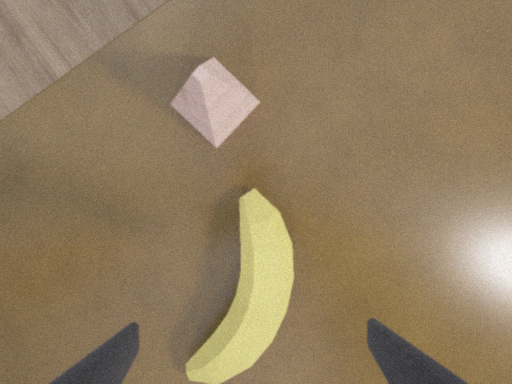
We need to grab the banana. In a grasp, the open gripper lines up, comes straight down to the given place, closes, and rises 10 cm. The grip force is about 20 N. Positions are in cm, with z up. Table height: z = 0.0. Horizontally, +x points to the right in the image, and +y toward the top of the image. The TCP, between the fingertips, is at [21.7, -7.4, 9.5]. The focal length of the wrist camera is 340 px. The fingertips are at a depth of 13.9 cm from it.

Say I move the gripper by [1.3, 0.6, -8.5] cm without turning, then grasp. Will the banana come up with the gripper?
Yes

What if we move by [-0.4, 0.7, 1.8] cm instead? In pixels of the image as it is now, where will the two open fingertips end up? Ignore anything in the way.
[111, 342] and [373, 337]

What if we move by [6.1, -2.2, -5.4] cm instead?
[278, 328] and [439, 325]
